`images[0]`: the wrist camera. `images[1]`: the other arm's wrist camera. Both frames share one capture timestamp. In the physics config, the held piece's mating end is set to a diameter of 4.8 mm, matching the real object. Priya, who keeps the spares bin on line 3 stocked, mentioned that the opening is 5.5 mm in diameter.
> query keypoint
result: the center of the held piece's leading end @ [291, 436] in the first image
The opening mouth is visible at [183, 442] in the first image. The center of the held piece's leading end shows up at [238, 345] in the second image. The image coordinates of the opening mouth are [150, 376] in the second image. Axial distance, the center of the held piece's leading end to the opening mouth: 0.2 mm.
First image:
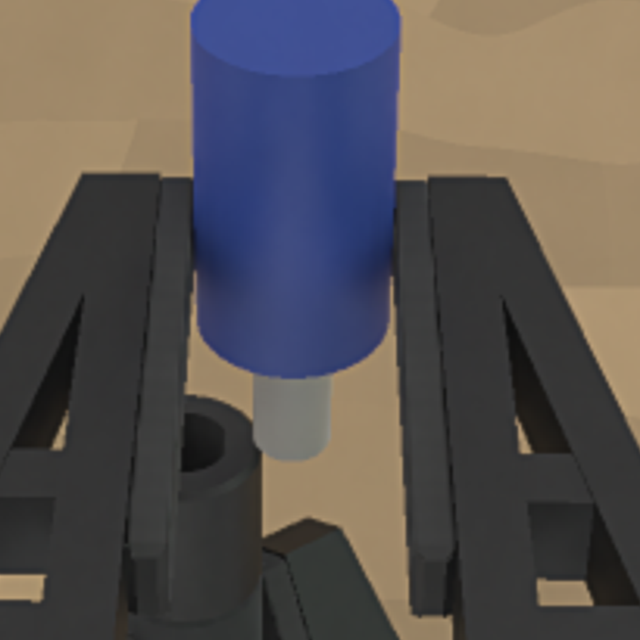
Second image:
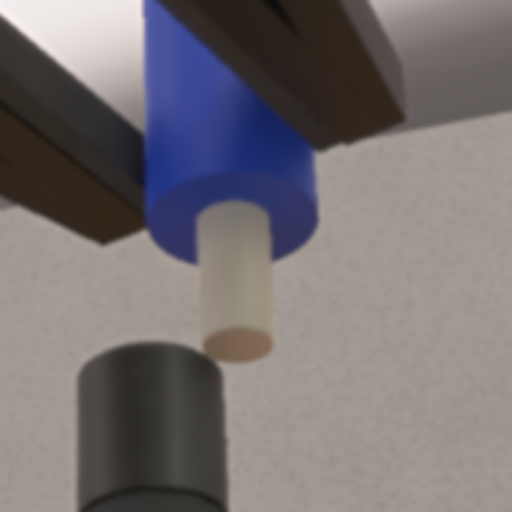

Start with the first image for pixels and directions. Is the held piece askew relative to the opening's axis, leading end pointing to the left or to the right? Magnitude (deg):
0 degrees
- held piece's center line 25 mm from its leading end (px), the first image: [295, 96]
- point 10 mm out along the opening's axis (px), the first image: [180, 314]
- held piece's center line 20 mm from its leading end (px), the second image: [227, 94]
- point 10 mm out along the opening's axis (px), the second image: [147, 248]
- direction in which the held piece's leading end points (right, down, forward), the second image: [0.02, 0.89, -0.45]
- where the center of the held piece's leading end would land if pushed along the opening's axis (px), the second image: [238, 347]
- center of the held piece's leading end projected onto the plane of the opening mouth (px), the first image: [291, 438]
